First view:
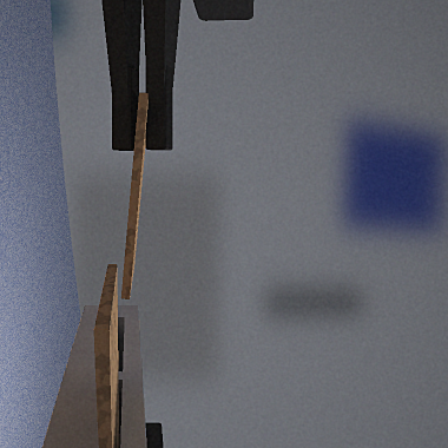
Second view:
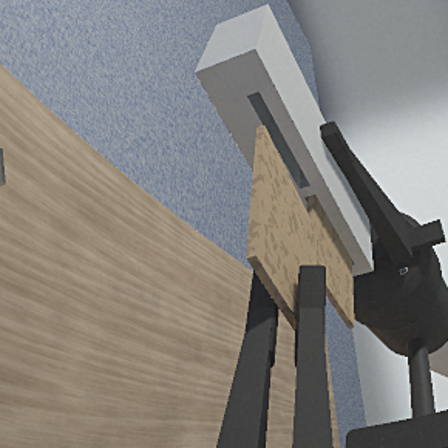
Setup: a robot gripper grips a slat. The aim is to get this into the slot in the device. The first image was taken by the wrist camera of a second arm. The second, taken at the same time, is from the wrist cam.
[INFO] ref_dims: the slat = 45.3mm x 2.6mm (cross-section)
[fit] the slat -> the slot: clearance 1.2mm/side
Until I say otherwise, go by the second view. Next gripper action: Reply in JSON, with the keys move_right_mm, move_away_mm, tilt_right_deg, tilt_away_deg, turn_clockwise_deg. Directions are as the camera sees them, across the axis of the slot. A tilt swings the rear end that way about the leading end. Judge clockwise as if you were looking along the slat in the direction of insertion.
{"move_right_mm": -3.7, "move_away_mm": 2.3, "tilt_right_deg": -3, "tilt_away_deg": 4, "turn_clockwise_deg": -3}
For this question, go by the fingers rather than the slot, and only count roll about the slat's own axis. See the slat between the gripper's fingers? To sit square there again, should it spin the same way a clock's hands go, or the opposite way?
It should spin the same way as a clock's hands, by 20°.
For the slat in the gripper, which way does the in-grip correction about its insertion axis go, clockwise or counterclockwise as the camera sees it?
clockwise
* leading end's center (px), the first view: (128, 280)
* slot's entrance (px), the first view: (117, 340)
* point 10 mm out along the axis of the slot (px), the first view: (116, 315)
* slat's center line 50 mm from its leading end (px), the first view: (141, 137)
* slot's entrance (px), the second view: (280, 143)
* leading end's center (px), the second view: (286, 177)
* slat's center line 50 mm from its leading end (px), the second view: (287, 284)
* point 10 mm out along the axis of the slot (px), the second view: (278, 159)
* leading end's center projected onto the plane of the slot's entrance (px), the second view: (290, 139)
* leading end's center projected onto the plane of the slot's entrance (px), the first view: (128, 340)
